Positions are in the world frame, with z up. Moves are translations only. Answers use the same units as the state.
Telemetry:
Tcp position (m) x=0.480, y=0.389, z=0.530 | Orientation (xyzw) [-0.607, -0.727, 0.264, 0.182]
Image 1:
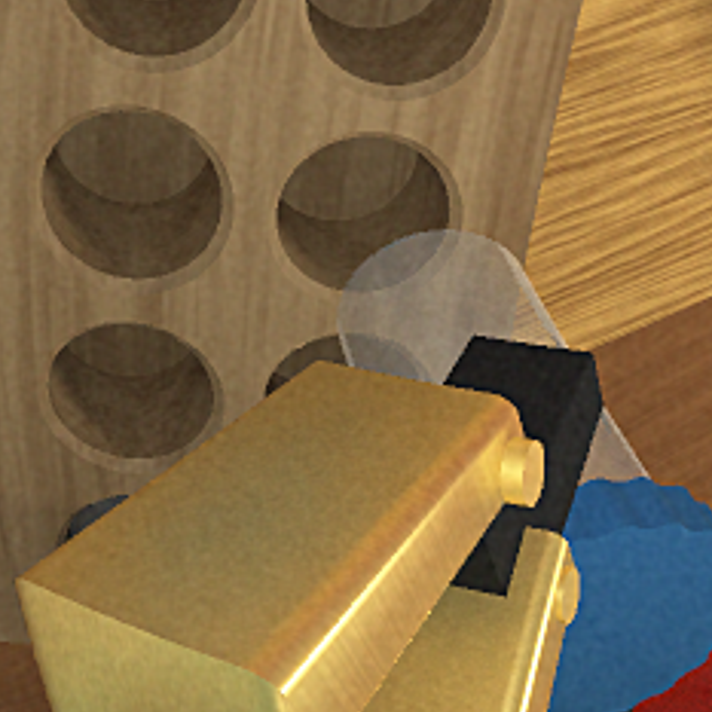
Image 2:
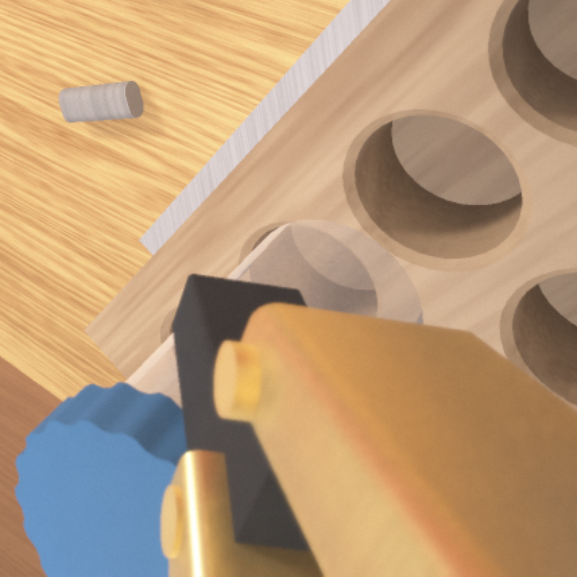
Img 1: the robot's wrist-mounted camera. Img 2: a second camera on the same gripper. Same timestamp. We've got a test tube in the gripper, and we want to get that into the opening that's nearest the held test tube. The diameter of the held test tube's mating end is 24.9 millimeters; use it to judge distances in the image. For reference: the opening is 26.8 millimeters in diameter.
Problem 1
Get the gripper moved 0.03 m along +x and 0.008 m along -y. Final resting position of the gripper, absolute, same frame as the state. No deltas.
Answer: x=0.510, y=0.381, z=0.530
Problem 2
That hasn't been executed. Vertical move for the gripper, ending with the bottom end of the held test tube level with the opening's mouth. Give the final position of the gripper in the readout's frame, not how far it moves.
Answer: x=0.480, y=0.389, z=0.500
